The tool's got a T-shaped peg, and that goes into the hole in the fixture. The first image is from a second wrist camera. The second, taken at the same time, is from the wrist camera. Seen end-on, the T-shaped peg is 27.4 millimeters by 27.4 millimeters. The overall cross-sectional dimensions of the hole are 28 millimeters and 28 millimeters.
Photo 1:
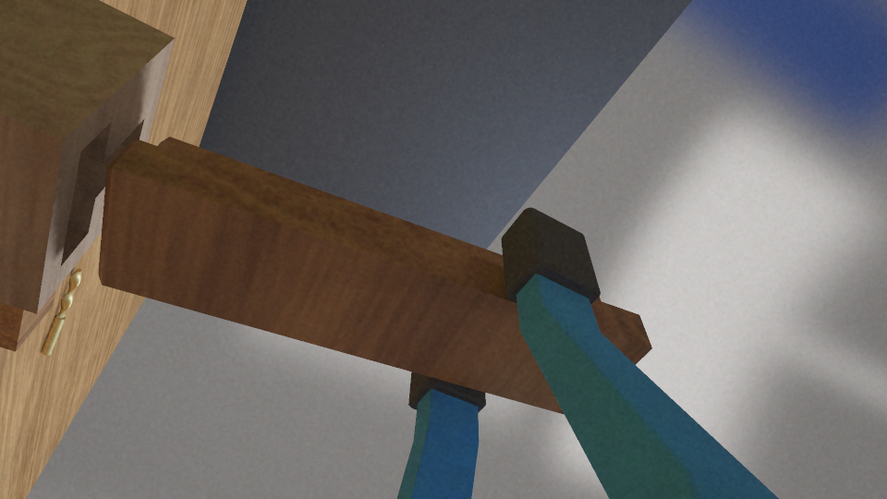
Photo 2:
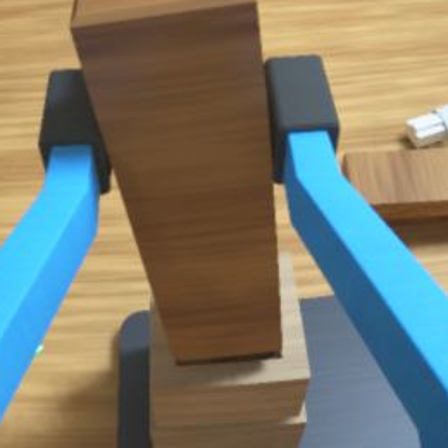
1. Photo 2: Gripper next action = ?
Swing the T-shaped peg's back end 6° right, pivoting on its leading end. Move the T-shaped peg 0.0014 m farther from the camera. Then guide it straight in.
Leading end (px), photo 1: [133, 185]
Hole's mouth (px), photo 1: [108, 170]
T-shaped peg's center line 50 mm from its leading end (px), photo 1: [380, 267]
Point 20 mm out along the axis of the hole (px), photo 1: [213, 213]
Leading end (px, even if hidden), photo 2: [226, 313]
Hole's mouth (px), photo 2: [225, 318]
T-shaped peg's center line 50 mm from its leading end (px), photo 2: [204, 194]
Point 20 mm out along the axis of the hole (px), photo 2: [226, 278]
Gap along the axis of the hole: 0.0050 m
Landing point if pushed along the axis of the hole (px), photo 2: [225, 322]
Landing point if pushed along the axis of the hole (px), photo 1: [105, 174]
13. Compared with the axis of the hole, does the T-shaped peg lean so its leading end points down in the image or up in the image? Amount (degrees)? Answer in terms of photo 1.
Down, 5°
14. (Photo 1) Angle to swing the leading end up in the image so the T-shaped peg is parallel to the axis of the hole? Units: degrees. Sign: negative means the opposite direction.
5
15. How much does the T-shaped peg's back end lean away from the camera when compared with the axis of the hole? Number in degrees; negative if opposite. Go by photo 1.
-3
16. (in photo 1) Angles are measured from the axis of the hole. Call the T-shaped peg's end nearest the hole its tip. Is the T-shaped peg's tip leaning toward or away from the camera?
It's leaning away from the camera.
